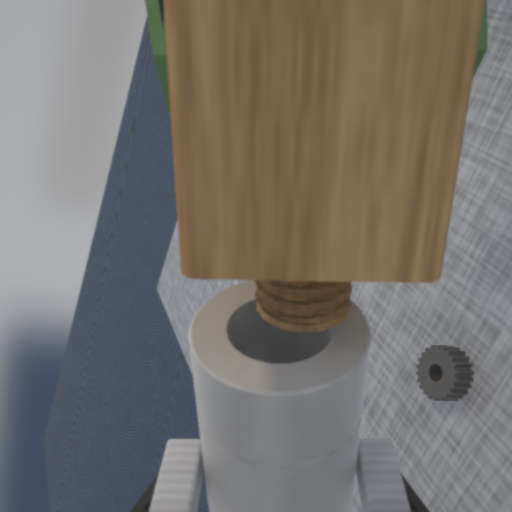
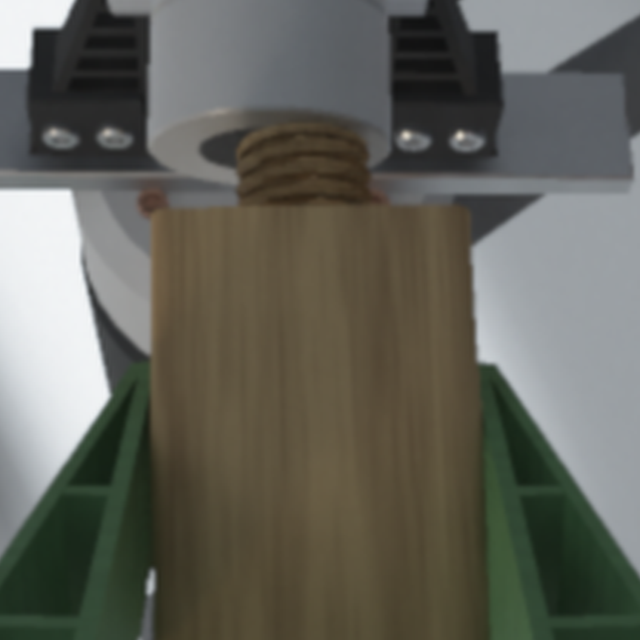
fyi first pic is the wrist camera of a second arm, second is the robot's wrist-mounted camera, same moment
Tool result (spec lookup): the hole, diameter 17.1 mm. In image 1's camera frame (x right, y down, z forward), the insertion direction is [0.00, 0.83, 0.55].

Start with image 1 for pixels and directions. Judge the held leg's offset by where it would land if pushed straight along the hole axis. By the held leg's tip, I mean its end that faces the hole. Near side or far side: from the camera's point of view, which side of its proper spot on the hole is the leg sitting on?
Far side
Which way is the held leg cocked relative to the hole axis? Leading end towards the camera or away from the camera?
towards
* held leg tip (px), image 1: [302, 307]
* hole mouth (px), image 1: [279, 326]
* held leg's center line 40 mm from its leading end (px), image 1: [313, 48]
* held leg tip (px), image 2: [302, 147]
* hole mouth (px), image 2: [269, 150]
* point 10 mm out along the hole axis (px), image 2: [269, 231]
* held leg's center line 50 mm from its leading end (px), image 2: [315, 574]
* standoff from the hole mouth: 0.9 mm
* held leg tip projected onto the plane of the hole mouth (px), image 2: [302, 140]
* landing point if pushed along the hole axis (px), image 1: [302, 311]
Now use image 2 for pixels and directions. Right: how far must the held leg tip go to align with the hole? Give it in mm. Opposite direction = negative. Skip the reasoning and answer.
-3.9
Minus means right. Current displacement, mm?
-3.9 mm
